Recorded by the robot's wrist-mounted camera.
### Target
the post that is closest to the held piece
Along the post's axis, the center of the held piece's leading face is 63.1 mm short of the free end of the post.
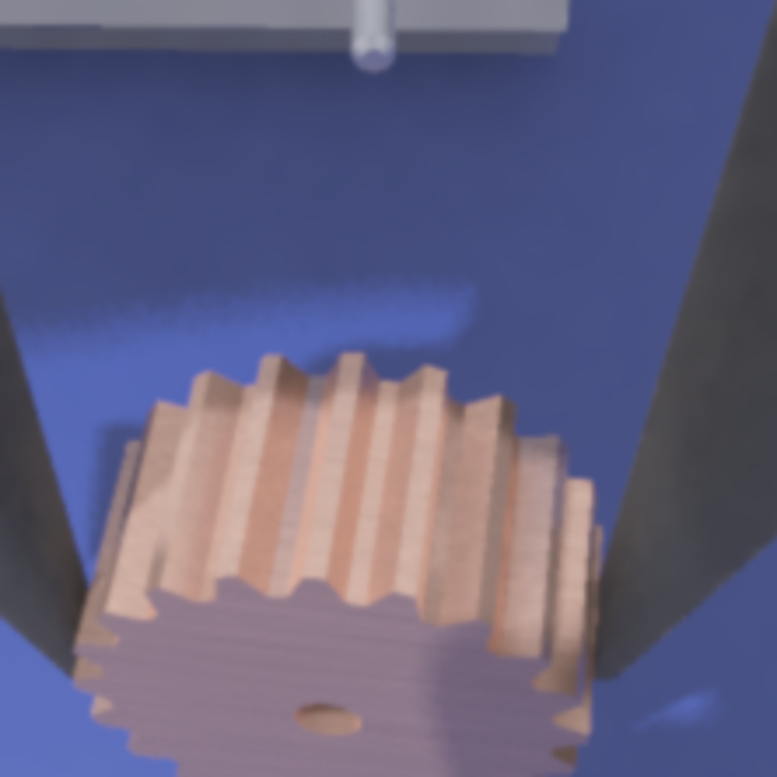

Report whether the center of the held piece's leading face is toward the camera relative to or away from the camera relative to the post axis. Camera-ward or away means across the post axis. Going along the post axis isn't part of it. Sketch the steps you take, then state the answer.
Leading end at (359, 520), post at (373, 59)
Gap along the axis ≈ 63.1 mm
Pushed straight on, it lands at (357, 77)
Its miss has a component of 17.2 px away from the camera
Scale that way ≈ 6.97 px/mm
Offset = 17.2 / 6.97 = 2.5 mm
Answer: away
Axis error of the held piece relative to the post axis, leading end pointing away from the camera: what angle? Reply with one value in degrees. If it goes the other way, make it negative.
4
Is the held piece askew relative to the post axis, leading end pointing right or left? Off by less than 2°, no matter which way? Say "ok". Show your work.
Leading end at (359, 520)
20 mm back along its center line: (332, 688)
If it were straight, that would be at (360, 695)
The difference has a component of 27.5 px left
At about 10.2 px/mm, that's 27.5 / 10.2 = 2.7 mm
Its tail end leans asin(2.7 / 20) = 8° that way, so its leading end points right
Answer: right
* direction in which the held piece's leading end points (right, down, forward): [0.14, -0.89, 0.44]
